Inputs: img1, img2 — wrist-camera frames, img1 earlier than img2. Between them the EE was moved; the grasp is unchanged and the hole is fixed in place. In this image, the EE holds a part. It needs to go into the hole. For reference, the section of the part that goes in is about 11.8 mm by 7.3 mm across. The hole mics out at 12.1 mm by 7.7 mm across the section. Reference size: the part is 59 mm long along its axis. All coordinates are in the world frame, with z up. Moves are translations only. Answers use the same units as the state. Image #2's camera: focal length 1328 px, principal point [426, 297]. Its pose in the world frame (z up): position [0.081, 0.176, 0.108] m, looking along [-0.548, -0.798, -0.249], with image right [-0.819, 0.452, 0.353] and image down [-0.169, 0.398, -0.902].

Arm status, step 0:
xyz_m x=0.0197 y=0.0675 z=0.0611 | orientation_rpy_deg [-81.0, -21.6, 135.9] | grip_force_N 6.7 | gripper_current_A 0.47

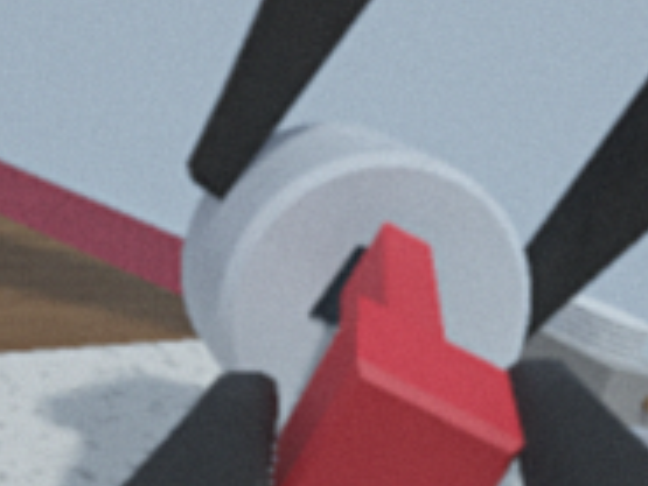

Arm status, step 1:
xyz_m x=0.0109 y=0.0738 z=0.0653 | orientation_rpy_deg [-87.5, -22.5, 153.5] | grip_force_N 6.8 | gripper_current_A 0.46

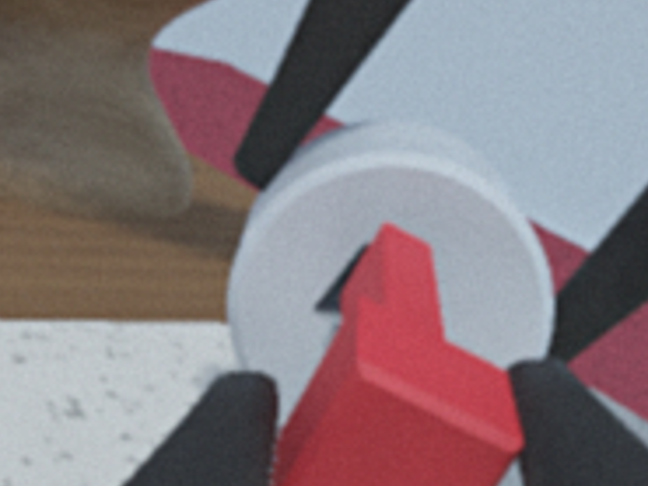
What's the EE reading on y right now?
0.0738

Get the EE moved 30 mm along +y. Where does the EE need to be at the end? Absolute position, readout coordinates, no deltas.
x=0.0109 y=0.1038 z=0.0653
